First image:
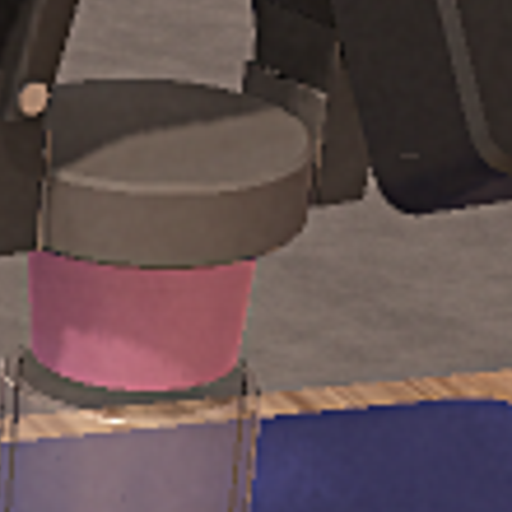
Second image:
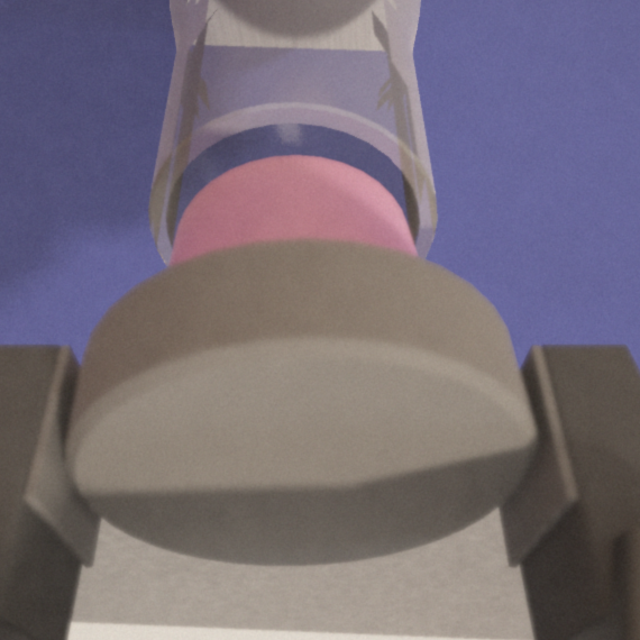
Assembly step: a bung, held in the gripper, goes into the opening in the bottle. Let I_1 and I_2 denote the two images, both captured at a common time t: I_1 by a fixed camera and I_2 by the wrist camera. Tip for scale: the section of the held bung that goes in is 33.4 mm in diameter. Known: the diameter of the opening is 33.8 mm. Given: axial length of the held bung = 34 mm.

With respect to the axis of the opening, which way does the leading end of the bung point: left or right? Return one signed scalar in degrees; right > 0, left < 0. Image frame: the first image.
1
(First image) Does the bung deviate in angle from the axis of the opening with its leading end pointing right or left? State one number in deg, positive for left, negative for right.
-1
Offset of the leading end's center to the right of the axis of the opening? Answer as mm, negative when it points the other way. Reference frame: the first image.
0.1
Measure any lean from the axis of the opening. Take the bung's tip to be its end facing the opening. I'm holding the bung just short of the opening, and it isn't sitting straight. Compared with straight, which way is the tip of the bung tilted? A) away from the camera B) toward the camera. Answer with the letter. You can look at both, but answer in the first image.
A
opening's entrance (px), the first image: (131, 374)
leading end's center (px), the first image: (134, 349)
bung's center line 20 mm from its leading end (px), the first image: (143, 221)
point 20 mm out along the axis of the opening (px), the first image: (143, 245)
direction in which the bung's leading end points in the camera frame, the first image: [-0.02, 0.88, 0.47]
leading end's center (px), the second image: (293, 256)
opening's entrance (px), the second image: (293, 235)
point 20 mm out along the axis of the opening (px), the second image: (292, 355)
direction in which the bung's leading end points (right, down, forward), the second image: [-0.04, -0.83, 0.55]
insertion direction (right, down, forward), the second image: [0.00, -0.85, 0.53]
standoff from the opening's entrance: 3.9 mm
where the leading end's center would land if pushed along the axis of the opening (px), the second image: (293, 234)
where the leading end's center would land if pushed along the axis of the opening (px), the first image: (132, 374)
